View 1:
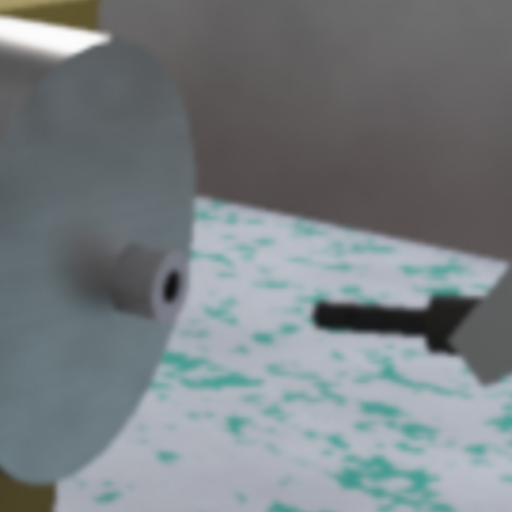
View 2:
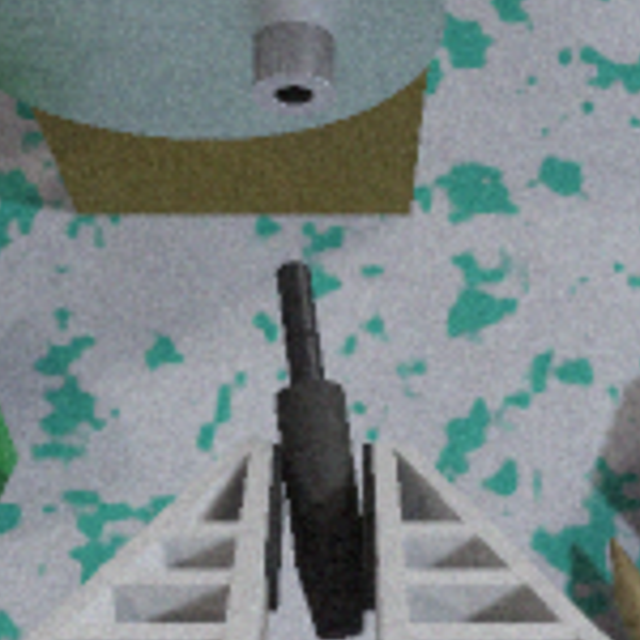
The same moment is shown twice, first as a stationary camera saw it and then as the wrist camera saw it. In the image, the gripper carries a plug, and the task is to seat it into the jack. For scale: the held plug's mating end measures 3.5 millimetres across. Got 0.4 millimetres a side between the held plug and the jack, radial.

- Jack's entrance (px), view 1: (171, 287)
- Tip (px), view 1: (315, 314)
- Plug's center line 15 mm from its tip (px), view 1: (441, 324)
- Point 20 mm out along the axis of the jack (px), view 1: (321, 320)
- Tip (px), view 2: (292, 266)
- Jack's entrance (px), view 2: (294, 95)
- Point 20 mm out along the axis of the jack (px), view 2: (292, 277)
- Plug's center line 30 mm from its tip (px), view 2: (329, 548)
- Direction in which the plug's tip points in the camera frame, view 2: [-0.13, -0.95, 0.30]
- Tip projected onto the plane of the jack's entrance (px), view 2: (293, 92)
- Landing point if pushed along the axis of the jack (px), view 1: (171, 282)

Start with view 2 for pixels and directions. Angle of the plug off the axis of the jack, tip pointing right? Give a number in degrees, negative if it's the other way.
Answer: -7.2

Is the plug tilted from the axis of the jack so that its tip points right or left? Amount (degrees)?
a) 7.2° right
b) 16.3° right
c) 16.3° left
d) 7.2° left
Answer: d

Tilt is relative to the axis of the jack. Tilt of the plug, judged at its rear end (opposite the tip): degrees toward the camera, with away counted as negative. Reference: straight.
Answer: 6.5°

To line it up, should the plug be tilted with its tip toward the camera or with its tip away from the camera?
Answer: Tilt it 6.5° with its tip toward the camera.

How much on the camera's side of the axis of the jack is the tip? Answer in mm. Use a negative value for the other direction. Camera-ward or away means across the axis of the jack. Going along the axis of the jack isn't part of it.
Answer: 0.5

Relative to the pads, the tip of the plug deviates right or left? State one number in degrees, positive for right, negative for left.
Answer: -7.4

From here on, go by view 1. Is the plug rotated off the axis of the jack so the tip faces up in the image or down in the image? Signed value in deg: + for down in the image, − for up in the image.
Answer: 7.9

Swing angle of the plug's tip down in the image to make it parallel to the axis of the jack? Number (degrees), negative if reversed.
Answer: -7.9

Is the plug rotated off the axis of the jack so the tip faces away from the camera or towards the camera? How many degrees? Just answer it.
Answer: Towards, 5.6°
